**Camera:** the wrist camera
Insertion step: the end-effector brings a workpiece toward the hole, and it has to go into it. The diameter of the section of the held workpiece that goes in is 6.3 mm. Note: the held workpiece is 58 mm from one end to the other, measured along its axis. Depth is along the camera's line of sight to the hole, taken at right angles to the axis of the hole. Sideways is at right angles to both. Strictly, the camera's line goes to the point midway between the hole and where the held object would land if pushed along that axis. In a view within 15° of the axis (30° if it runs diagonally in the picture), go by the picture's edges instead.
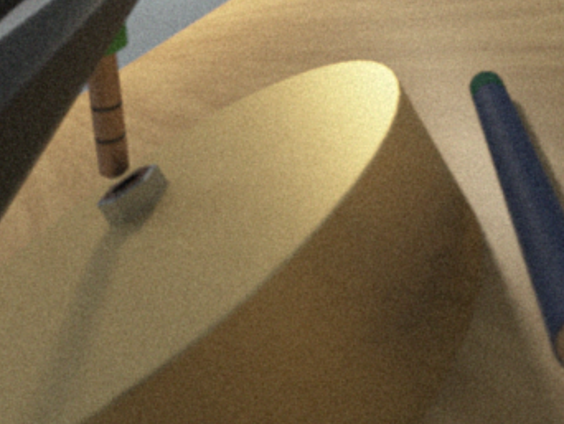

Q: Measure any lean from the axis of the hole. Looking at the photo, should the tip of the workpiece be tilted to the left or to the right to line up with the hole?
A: To the right.
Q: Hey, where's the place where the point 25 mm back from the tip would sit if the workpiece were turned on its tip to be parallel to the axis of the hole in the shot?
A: (51, 75)
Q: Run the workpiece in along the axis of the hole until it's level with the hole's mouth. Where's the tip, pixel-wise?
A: (120, 181)
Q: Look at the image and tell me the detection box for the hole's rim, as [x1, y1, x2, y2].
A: [111, 172, 140, 193]
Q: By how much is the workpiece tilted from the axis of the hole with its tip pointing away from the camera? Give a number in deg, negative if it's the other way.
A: 24
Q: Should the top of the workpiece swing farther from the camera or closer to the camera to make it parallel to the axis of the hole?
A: farther
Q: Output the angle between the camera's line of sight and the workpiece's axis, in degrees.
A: 57°
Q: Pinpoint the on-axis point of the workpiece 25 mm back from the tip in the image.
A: (102, 67)
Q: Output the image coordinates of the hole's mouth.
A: (126, 182)
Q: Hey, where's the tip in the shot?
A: (114, 172)
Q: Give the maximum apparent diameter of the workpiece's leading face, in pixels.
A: 22 px
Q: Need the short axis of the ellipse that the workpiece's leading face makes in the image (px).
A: 11 px
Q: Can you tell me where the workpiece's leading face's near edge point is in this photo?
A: (116, 178)
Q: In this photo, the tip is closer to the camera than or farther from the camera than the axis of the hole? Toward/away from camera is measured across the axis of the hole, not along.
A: farther
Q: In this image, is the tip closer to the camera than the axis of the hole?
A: no
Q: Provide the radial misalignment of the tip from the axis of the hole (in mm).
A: 4.0 mm
